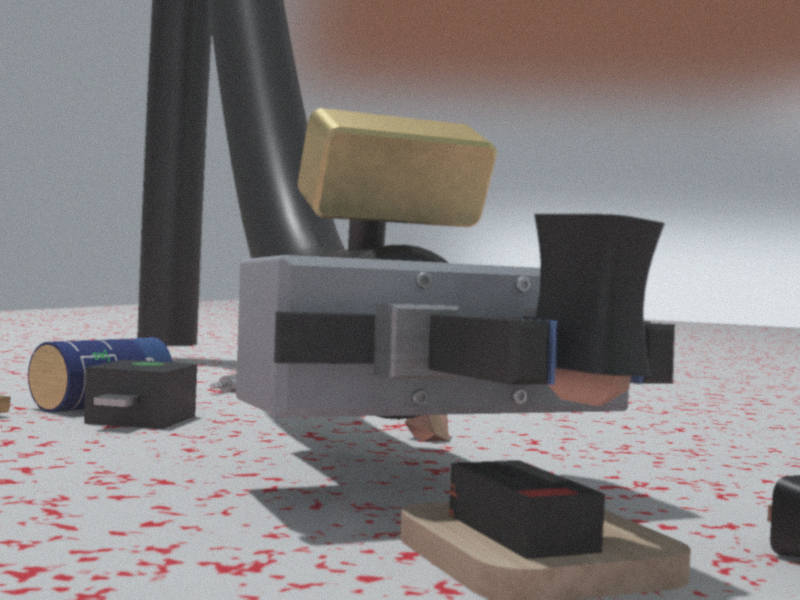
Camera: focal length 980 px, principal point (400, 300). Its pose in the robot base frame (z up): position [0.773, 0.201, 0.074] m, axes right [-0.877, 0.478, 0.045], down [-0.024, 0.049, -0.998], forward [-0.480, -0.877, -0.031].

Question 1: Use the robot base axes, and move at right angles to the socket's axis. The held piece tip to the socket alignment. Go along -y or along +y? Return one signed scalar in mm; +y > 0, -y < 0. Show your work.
Move right ≈ -13.3 mm, along [-0.79, 0.61, 0.00]
Move to the far side ≈ 2.8 mm, along [-0.61, -0.79, 0.00]
y: -13.3 × 0.61 + 2.8 × -0.79 = -10.3 mm
Answer: -10.3
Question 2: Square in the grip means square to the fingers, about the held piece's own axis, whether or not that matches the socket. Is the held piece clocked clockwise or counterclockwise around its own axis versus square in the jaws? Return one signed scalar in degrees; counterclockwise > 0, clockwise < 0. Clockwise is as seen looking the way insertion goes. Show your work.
Across its tip, its midline runs from (563, 399) to (599, 405)
Square in the fingers, that would run from (568, 399) to (594, 405)
So it's rolled about 18° counterclockwise
Answer: 18
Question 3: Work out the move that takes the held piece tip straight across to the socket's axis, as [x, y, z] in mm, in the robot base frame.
[8.8, -10.4, 0.0]
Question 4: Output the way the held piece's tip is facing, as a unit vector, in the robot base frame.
[0.05, -0.01, -1.00]
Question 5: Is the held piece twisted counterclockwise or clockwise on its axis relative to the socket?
Counterclockwise
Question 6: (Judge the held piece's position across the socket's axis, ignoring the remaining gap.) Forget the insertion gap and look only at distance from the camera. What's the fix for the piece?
Move it away from the camera.
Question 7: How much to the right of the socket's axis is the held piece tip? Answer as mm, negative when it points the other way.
13.3
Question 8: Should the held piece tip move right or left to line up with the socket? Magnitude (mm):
13.3 mm left
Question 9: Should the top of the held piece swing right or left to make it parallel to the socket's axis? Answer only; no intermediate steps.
Left
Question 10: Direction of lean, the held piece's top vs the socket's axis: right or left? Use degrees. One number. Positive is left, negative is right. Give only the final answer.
-2
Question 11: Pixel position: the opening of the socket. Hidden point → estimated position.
(523, 476)
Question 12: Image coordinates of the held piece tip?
(581, 402)
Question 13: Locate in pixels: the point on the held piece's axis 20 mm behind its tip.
(588, 322)
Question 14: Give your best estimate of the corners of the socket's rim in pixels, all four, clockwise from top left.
(484, 466), (510, 465), (566, 488), (538, 489)
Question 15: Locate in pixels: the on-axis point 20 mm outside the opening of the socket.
(527, 398)
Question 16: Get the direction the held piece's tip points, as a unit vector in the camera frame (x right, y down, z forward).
[-0.09, 1.00, 0.02]
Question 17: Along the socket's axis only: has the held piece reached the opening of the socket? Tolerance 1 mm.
No
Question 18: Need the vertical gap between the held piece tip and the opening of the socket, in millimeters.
20.2
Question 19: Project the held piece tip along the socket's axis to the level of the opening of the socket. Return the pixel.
(577, 483)
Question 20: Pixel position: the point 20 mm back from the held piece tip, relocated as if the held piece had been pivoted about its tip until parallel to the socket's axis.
(585, 322)
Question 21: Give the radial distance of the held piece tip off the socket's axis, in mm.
13.6
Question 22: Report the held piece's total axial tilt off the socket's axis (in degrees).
3
